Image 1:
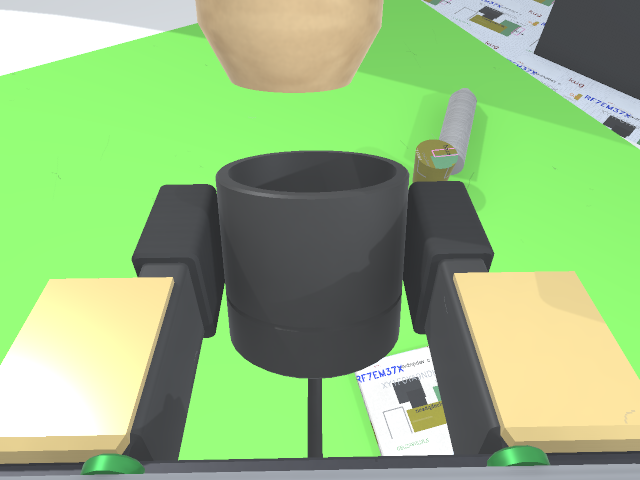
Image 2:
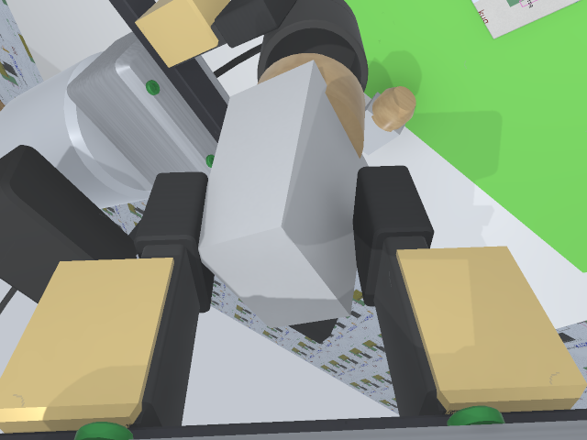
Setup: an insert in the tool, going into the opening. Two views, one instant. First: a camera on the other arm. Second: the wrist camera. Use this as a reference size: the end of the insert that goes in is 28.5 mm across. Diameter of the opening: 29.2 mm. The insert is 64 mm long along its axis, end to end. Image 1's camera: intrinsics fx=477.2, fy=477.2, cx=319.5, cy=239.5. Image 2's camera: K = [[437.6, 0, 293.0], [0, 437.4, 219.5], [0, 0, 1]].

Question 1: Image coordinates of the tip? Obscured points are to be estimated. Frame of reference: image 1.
(290, 79)
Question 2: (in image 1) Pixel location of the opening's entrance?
(312, 168)
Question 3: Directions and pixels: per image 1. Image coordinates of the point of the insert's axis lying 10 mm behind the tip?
(290, 12)
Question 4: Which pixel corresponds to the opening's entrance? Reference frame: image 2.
(312, 78)
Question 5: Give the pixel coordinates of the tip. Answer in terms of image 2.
(312, 88)
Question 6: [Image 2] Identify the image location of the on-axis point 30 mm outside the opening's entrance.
(313, 130)
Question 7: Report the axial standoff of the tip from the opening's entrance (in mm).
15 mm
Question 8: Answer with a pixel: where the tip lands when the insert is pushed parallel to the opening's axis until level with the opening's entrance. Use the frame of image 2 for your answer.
(312, 65)
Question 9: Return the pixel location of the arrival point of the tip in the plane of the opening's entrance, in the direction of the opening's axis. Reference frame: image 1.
(293, 167)
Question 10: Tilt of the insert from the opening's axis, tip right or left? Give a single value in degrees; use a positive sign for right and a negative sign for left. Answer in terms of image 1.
-1.5
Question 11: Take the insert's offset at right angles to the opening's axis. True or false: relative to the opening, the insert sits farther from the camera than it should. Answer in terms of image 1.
True
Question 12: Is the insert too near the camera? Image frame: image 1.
No
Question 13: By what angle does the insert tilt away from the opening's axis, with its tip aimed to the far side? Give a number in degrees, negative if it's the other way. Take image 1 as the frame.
8.1
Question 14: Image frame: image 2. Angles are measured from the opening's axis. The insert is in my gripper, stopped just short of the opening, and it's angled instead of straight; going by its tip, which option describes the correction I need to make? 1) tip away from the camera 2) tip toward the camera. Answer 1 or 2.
1
